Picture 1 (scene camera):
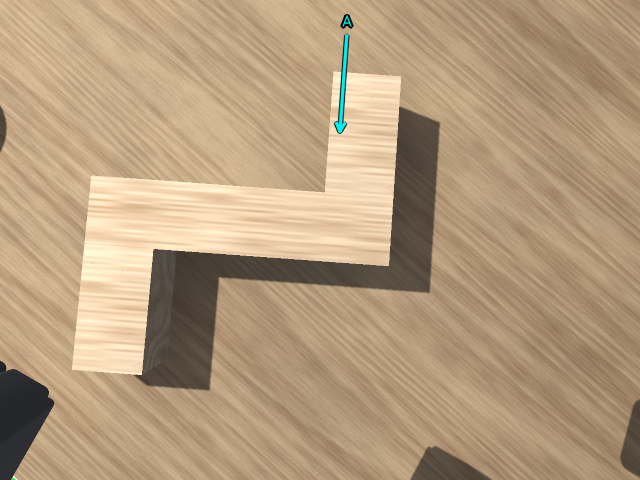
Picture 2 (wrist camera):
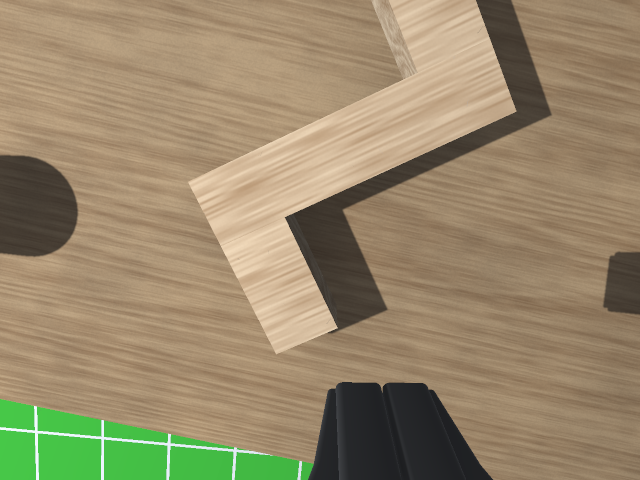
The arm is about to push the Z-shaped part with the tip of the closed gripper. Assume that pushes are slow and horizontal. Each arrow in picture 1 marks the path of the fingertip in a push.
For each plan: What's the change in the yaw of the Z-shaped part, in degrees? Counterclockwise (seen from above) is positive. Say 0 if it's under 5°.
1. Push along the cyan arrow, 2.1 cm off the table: -12
